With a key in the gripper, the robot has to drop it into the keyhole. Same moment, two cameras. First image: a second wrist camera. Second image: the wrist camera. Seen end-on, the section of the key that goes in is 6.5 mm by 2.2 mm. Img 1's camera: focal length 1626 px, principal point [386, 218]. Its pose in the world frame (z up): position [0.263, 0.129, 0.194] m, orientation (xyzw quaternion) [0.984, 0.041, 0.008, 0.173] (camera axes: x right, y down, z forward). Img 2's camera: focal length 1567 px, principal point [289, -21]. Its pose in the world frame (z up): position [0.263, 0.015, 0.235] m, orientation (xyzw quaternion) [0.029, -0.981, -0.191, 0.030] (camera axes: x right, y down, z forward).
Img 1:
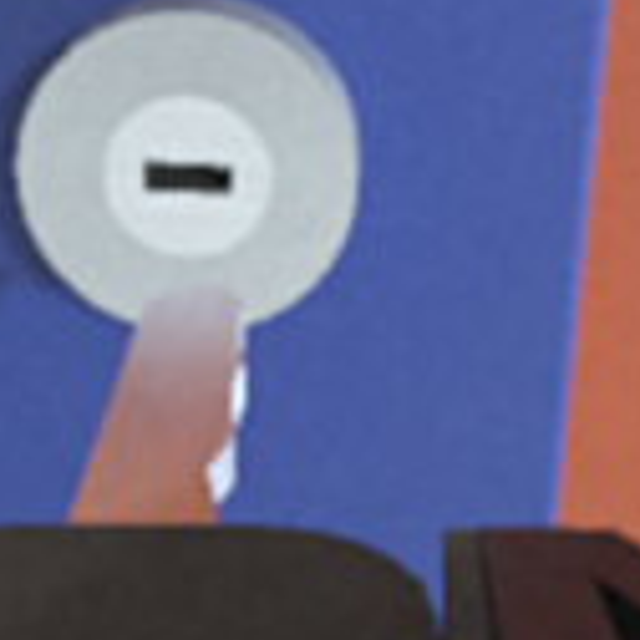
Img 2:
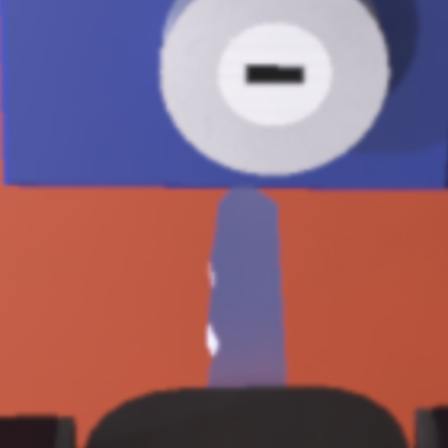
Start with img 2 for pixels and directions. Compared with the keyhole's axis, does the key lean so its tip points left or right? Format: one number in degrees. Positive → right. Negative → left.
0.8
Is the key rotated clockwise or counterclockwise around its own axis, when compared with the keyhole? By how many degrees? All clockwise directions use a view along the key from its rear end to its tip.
counterclockwise, 2.3°
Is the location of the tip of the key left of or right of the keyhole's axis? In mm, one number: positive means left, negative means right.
4.1
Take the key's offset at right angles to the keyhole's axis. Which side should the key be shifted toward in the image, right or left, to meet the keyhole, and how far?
Right, 4.1 mm
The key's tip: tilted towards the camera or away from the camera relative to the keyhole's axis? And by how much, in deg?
towards, 1.9°
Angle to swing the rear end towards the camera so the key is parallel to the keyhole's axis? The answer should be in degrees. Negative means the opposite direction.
1.9
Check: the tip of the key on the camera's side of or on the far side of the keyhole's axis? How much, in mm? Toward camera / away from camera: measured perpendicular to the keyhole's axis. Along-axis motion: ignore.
far side, 0.5 mm
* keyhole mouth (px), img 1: [187, 177]
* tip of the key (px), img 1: [207, 302]
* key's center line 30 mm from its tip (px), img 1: [143, 556]
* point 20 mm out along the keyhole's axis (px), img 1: [151, 278]
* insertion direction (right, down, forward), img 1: [0.00, -0.34, 0.94]
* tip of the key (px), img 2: [242, 196]
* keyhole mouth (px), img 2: [274, 74]
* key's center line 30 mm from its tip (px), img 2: [245, 401]
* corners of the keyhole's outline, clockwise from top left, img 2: [244, 64], [305, 65], [304, 85], [244, 84]
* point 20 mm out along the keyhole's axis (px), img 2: [282, 162]
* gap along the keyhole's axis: 25.3 mm
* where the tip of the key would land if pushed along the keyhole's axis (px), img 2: [238, 81]
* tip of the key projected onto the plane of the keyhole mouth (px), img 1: [241, 169]
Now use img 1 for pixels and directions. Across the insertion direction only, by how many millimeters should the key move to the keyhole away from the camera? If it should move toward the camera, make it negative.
+1.9 mm
